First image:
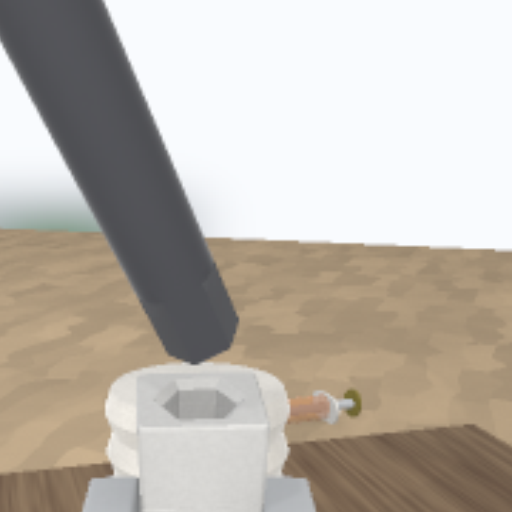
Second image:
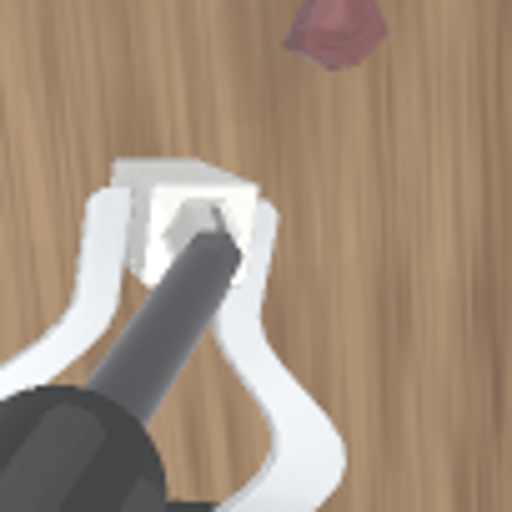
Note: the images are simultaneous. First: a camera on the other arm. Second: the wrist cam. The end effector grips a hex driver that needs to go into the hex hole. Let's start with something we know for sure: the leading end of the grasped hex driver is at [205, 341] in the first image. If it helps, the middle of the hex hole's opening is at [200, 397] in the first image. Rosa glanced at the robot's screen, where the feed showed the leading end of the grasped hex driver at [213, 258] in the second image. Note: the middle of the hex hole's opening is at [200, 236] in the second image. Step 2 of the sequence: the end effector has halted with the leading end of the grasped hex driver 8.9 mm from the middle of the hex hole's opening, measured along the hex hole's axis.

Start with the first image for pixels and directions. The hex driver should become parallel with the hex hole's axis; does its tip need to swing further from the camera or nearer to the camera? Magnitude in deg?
14 degrees nearer
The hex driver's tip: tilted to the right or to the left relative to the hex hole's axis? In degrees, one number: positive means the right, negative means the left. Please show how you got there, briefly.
Tip at [205, 341]
30 mm back along its center line: [90, 102]
If it were straight, that would be at [209, 60]
The difference has a component of 115.2 px to the left
At about 10.46 px/mm, that's 115.2 / 10.46 = 11.0 mm
Its back end leans asin(11.0 / 30) = 22° that way, so its tip points to the right
Final answer: 22
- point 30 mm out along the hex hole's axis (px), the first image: [202, 153]
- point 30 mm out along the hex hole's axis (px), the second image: [244, 265]
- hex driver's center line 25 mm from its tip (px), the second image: [174, 317]
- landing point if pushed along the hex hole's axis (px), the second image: [201, 249]
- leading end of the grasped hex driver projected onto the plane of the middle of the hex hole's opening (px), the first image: [204, 405]
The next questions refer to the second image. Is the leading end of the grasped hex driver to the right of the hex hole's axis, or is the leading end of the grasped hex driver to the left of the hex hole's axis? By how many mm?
0.4 mm right
